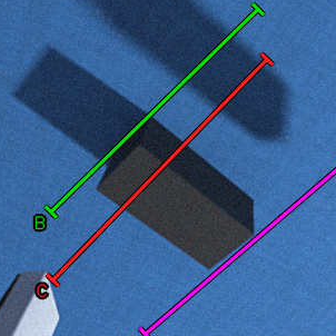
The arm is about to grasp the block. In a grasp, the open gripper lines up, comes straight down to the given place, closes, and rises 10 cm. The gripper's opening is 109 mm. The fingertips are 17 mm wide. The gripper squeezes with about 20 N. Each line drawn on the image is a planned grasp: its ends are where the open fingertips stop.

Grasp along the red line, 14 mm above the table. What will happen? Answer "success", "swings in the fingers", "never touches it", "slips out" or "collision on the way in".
success
